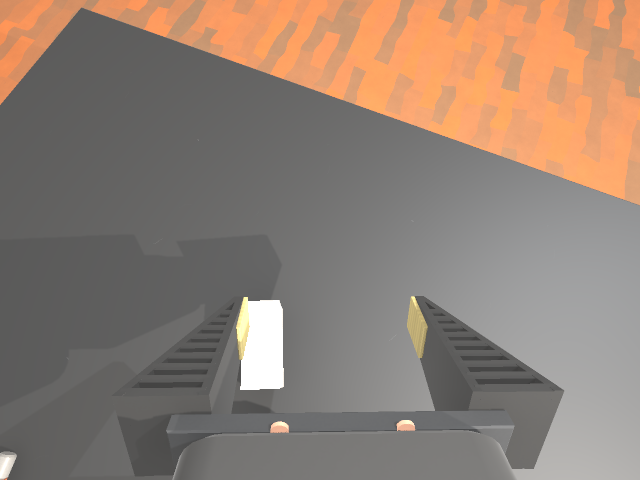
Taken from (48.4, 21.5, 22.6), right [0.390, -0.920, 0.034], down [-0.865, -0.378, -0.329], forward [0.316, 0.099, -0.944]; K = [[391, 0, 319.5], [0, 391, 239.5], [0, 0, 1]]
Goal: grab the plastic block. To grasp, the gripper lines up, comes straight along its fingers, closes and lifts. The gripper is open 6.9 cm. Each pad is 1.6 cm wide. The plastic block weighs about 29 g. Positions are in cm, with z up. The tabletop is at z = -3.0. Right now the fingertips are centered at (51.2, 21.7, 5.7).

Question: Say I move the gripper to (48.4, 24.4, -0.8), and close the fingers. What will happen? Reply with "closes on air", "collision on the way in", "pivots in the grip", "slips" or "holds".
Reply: holds
